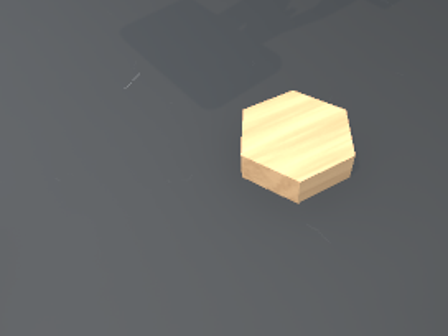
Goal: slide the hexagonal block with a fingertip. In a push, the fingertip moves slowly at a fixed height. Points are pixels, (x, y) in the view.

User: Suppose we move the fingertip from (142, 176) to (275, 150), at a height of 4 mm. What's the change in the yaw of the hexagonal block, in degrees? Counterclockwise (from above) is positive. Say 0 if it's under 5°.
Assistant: 0
